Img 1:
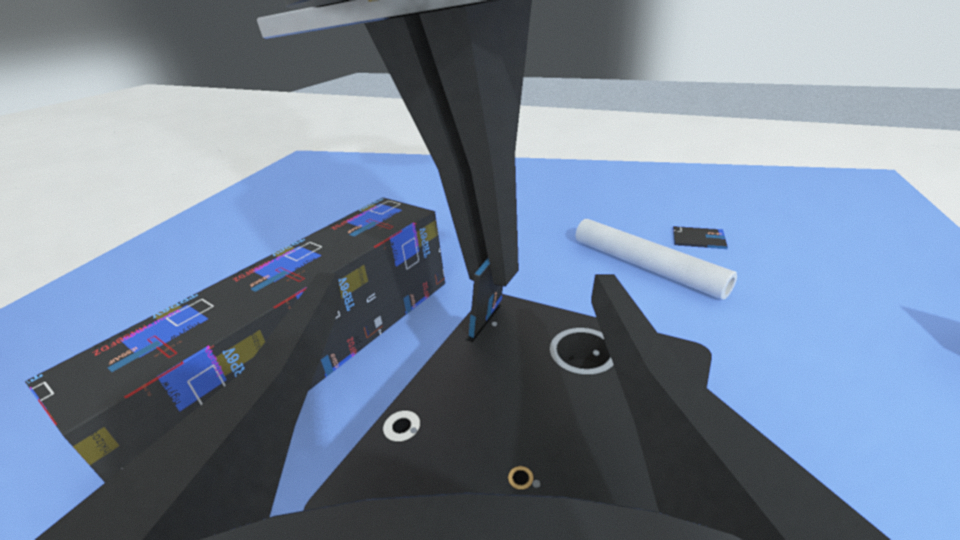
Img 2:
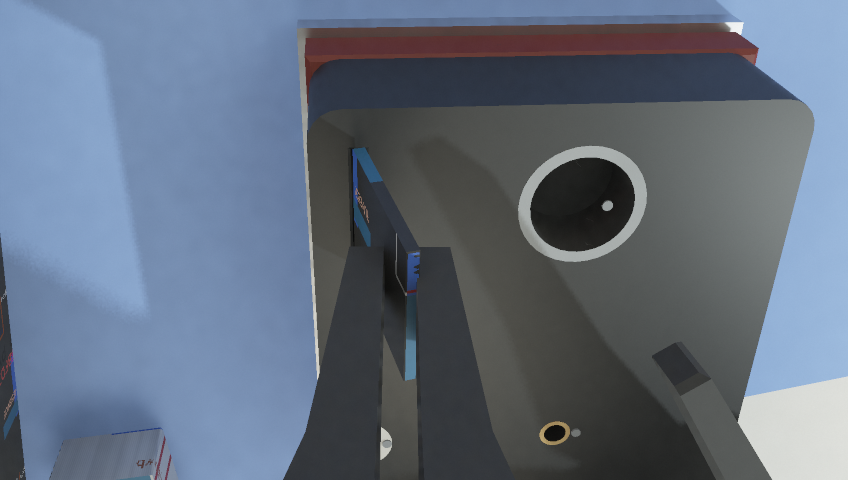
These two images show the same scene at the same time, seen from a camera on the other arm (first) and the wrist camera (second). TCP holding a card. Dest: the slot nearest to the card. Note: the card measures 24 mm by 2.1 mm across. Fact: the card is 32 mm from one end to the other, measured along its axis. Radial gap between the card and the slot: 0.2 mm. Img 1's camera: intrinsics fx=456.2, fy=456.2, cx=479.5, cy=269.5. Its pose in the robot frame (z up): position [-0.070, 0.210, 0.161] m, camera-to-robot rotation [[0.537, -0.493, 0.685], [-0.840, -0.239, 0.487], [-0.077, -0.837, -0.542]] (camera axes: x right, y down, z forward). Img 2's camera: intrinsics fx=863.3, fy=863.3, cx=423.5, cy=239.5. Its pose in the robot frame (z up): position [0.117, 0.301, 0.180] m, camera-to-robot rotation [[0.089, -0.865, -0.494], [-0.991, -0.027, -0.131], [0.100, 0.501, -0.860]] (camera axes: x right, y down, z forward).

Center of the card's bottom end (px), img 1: [485, 317]
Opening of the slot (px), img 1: [484, 321]
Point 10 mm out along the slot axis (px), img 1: [482, 301]
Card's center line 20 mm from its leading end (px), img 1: [490, 280]
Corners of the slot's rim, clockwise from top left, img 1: [495, 303], [500, 304], [472, 341], [466, 339]
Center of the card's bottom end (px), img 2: [359, 208]
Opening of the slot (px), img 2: [359, 213]
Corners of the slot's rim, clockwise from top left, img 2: [350, 150], [365, 149], [367, 271], [354, 271]
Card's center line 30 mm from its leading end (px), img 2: [408, 311]
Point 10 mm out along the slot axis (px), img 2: [361, 241]
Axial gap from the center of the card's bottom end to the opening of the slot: 1.1 mm
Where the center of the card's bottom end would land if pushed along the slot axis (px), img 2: [359, 205]
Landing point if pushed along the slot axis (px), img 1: [485, 319]
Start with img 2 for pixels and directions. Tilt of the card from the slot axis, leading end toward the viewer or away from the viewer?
Toward
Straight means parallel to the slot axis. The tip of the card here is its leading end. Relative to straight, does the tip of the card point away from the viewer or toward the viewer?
toward
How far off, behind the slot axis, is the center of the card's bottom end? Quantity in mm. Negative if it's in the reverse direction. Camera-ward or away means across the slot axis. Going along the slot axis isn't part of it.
-1.5
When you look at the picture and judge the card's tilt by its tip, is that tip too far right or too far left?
The tip is too far left.
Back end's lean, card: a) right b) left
a
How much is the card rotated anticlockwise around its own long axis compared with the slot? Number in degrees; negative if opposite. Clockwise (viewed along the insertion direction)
0
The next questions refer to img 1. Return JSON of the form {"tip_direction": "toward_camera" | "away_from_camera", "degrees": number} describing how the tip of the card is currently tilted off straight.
{"tip_direction": "away_from_camera", "degrees": 9}
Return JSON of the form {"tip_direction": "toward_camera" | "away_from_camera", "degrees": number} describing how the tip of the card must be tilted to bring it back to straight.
{"tip_direction": "toward_camera", "degrees": 9}
